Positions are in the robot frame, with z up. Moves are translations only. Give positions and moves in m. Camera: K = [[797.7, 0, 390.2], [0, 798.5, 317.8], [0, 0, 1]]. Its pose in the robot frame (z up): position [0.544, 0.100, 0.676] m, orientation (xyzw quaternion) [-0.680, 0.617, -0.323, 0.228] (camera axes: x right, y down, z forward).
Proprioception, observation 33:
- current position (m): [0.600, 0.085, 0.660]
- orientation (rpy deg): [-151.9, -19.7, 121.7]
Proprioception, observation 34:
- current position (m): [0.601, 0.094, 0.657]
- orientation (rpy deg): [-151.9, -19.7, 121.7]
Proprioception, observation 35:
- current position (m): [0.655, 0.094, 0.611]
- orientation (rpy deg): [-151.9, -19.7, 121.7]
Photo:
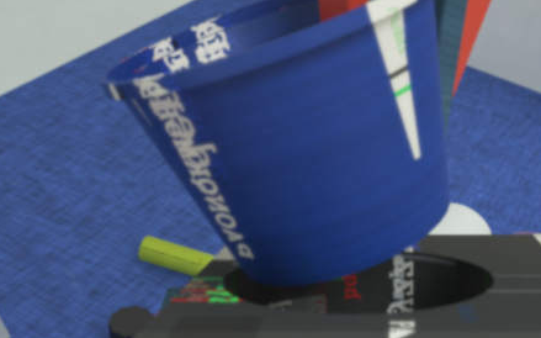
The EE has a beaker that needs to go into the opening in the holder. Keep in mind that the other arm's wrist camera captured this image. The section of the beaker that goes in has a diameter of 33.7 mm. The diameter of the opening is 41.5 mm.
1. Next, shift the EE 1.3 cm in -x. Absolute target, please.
[0.642, 0.094, 0.611]
